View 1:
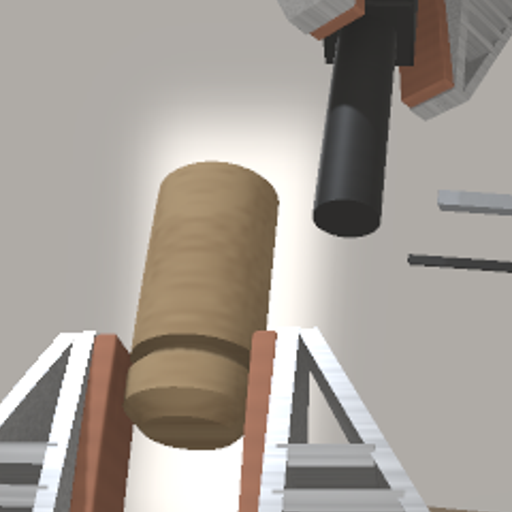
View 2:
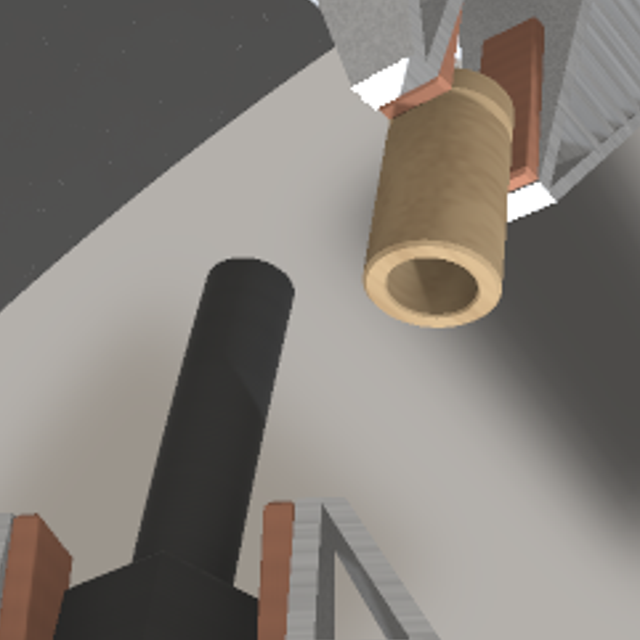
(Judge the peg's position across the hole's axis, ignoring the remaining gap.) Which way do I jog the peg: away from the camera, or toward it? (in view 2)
away

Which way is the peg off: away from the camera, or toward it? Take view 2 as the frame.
toward

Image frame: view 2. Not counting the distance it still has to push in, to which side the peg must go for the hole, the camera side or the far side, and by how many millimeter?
To the far side, 0.9 mm.

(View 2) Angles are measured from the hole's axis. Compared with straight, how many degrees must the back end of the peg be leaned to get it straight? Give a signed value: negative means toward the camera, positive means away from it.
+2°

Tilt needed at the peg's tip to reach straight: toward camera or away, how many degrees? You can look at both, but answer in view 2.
Toward, 2°

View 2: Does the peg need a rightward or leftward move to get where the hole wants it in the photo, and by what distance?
Rightward, 15.9 mm

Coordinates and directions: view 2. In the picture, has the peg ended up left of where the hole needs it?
Yes
